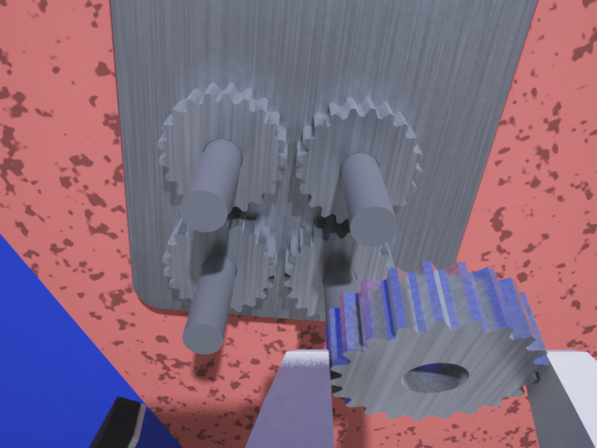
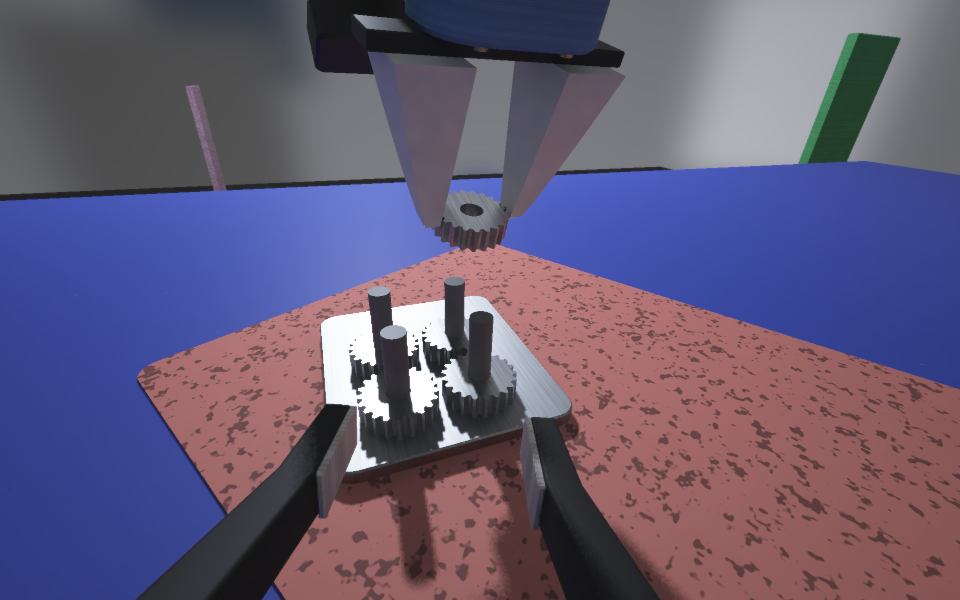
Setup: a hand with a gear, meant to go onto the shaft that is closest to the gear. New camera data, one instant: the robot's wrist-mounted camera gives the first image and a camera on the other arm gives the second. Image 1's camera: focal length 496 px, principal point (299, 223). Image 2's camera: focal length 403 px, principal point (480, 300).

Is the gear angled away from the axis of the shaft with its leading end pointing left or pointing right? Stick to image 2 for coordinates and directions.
Left
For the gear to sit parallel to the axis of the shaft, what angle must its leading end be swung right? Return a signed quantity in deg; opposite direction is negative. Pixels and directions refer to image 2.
7
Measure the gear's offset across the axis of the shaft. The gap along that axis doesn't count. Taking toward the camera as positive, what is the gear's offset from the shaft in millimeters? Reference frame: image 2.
1 mm
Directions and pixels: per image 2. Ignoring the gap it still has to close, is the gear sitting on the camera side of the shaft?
Yes
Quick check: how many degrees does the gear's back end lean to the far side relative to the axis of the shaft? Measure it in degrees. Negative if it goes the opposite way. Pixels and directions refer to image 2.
-15
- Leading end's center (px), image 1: (423, 322)
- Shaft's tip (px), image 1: (373, 227)
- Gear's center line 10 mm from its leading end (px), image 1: (433, 371)
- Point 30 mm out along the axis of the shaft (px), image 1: (394, 309)
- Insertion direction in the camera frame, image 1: [0.00, -0.50, 0.86]
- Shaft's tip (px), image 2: (454, 281)
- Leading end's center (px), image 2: (468, 229)
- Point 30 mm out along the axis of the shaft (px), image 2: (454, 227)
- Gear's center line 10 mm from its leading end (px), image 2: (471, 212)
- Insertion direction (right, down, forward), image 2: [-0.03, 0.88, 0.47]
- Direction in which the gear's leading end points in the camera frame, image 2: [-0.16, 0.72, 0.68]
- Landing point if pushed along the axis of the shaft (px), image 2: (467, 281)
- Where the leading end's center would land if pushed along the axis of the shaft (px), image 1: (397, 240)
